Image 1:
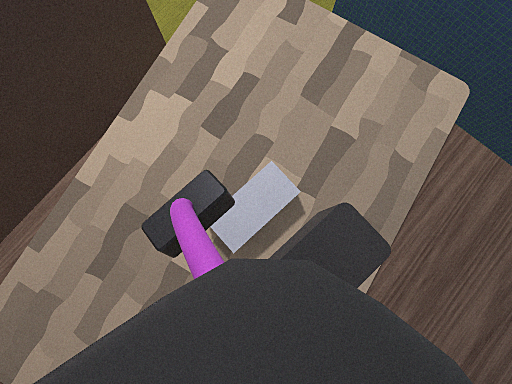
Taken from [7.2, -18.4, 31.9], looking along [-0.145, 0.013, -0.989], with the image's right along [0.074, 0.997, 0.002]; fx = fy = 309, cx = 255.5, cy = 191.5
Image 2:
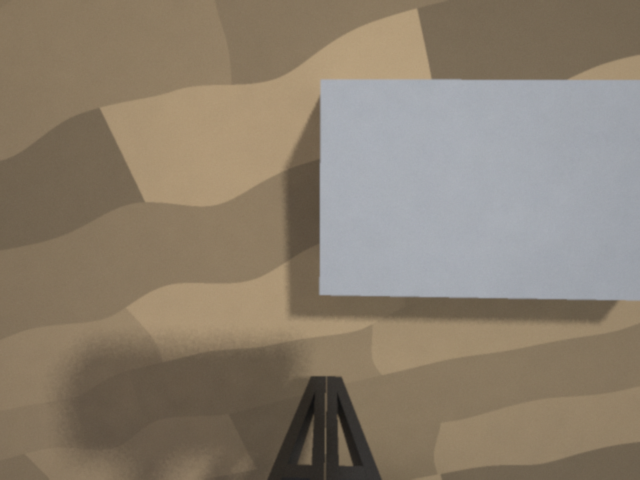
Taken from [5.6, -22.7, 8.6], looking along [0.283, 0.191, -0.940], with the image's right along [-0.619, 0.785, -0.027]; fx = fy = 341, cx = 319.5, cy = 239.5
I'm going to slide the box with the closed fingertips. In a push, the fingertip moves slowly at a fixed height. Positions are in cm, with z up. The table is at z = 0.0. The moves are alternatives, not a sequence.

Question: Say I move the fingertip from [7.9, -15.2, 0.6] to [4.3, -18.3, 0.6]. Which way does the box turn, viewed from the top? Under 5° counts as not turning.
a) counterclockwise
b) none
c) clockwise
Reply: b

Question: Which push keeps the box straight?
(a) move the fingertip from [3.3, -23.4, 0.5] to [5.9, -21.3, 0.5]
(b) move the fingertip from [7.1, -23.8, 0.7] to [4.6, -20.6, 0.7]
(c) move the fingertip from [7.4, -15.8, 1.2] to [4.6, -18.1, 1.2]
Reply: (c)

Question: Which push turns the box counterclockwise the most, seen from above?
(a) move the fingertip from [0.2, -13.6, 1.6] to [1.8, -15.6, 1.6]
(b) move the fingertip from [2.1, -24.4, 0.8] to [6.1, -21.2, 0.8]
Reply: (b)

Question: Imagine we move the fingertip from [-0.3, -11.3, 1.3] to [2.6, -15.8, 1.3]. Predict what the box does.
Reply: It slides along with almost no turn.
